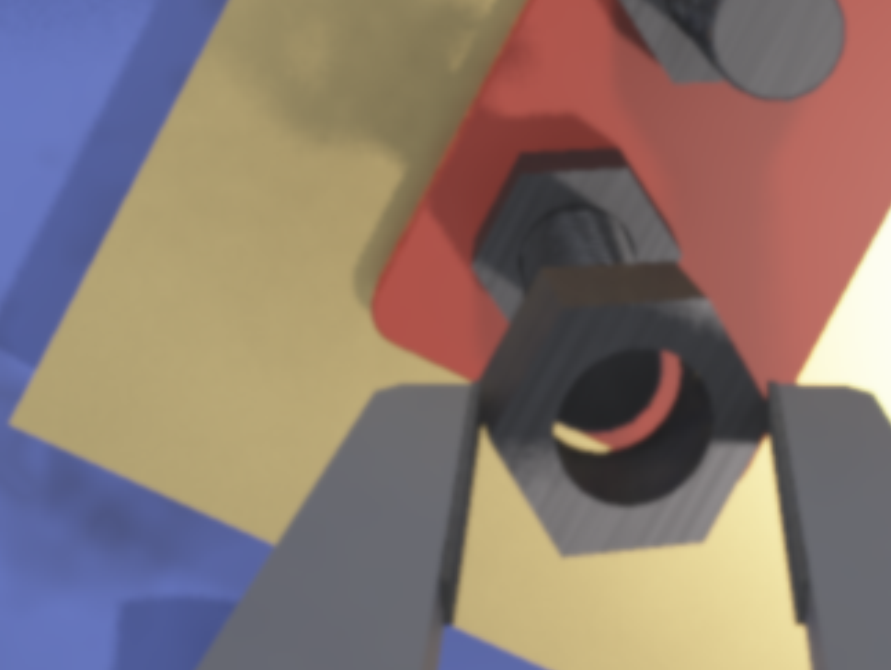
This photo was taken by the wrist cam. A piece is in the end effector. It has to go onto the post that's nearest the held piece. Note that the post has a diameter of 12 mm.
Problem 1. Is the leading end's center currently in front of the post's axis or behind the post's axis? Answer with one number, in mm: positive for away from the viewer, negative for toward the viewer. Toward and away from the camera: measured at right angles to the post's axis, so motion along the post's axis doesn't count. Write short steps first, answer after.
Leading end at (607, 377), post at (596, 370)
Gap along the axis ≈ 3.2 mm
Pushed straight on, it lands at (604, 362)
Its miss has a component of 5.8 px toward the viewer
Scale that way ≈ 11.42 px/mm
Offset = 5.8 / 11.42 = 0.5 mm
=> -0.5

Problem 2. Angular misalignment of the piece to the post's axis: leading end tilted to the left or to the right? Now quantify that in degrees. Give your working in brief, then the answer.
Leading end at (607, 377)
10 mm back along its center line: (634, 426)
If it were straight, that would be at (616, 429)
The difference has a component of 18.2 px to the right
At about 13.34 px/mm, that's 18.2 / 13.34 = 1.4 mm
Its back end leans asin(1.4 / 10) = 8° that way, so its leading end points to the left
=> 8 degrees left

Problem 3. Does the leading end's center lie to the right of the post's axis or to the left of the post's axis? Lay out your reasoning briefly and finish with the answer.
Leading end at (607, 377), post at (596, 370)
Gap along the axis ≈ 3.2 mm
Pushed straight on, it lands at (604, 362)
Its miss has a component of 9.1 px to the right
Scale that way ≈ 11.9 px/mm
Offset = 9.1 / 11.9 = 0.8 mm
=> Right

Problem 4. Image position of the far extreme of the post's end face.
(607, 434)

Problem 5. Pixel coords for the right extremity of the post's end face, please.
(663, 356)

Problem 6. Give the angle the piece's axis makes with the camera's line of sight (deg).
24
